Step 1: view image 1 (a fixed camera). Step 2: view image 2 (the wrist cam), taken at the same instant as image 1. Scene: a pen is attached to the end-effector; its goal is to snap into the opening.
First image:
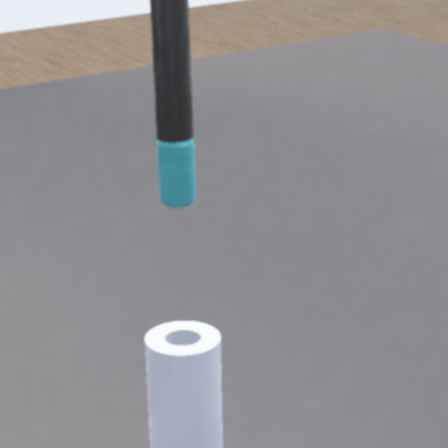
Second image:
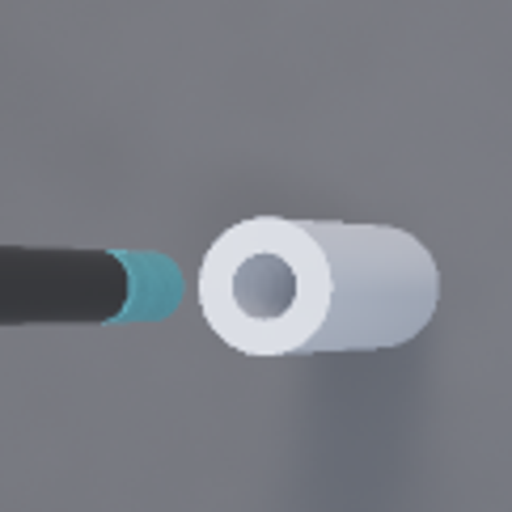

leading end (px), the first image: [177, 203]
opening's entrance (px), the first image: [182, 337]
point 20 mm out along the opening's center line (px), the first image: [179, 246]
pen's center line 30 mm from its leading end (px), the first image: [171, 51]
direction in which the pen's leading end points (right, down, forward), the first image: [0.04, 0.93, 0.37]
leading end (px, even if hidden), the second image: [154, 286]
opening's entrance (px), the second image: [264, 286]
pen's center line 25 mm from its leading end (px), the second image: [39, 285]
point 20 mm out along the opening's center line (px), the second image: [191, 286]
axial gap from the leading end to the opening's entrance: 29.1 mm
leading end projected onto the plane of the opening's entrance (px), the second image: [263, 286]
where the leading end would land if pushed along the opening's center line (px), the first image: [182, 337]

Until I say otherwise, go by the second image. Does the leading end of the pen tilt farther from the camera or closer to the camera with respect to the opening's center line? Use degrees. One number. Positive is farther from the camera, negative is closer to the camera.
0

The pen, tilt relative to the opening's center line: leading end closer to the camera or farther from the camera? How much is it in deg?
0°

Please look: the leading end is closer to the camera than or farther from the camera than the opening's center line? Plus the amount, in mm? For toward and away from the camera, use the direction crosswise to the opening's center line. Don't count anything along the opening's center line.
0.0 mm
